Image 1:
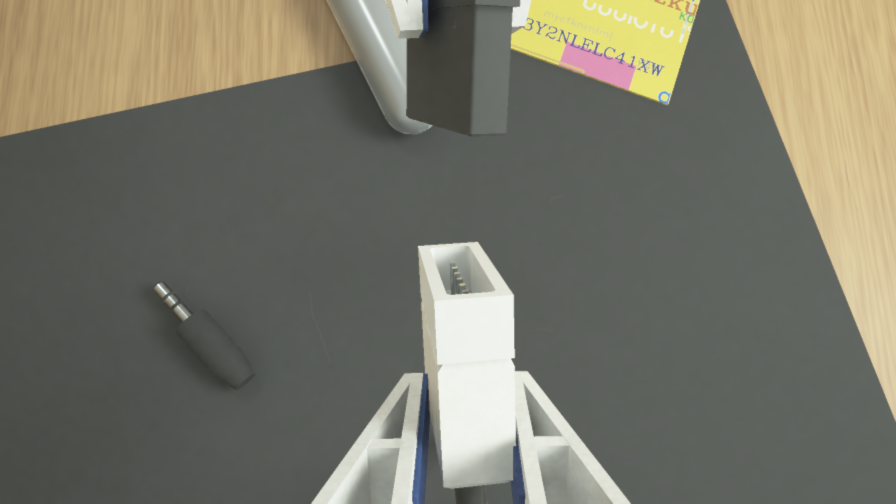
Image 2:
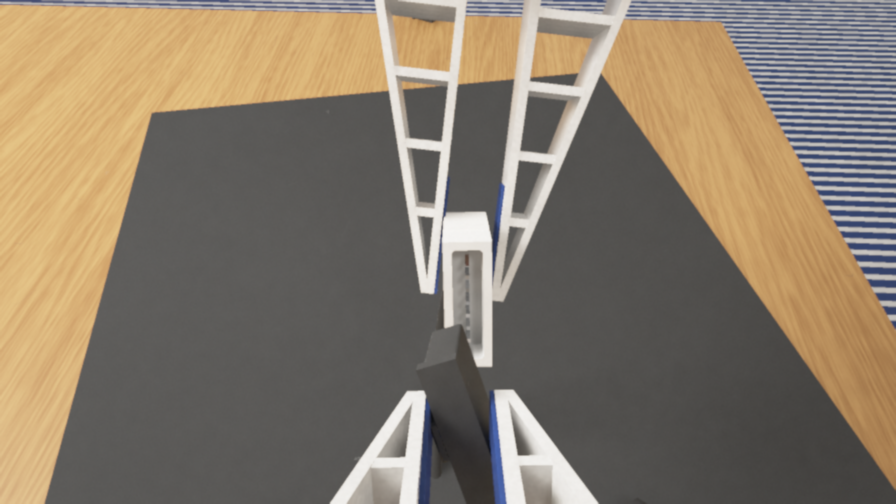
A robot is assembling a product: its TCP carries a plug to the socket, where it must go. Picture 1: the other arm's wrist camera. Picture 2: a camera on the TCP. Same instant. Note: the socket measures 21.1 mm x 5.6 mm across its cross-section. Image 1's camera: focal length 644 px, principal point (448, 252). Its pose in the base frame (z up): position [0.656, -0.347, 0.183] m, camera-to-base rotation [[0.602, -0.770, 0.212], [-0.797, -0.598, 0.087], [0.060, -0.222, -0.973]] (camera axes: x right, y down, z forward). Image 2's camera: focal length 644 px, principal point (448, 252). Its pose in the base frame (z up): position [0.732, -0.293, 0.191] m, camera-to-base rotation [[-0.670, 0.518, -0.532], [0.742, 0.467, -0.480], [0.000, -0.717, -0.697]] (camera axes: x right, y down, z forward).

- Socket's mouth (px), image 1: (459, 267)
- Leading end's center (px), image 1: (451, 125)
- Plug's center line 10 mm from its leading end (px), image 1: (453, 44)
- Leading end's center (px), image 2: (467, 385)
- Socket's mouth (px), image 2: (468, 306)
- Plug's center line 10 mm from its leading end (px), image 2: (464, 415)
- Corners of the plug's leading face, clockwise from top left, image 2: (431, 331), (461, 322), (502, 437), (473, 445)
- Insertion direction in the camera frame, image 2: [0.01, -0.29, 0.96]
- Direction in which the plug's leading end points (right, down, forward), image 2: [0.07, -0.23, 0.97]
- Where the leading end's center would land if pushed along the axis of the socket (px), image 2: (465, 340)
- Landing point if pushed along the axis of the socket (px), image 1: (456, 253)
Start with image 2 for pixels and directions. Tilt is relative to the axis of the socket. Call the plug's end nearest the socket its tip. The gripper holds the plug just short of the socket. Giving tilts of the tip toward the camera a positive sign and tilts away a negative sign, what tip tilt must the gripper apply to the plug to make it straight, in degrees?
+3°
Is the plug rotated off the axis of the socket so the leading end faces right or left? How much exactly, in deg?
Right, 3°
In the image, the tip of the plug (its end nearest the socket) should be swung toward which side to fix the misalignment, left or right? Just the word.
left
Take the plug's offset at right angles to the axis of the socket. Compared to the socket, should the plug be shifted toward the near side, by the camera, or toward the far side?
Toward the near side, 6.7 mm.
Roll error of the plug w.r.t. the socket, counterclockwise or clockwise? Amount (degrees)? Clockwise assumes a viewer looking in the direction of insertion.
Counterclockwise, 18°
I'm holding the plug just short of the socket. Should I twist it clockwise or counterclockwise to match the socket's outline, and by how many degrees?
Clockwise, 18 degrees.
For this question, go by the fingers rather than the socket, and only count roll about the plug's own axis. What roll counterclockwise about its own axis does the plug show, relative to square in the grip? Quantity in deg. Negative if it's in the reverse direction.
18
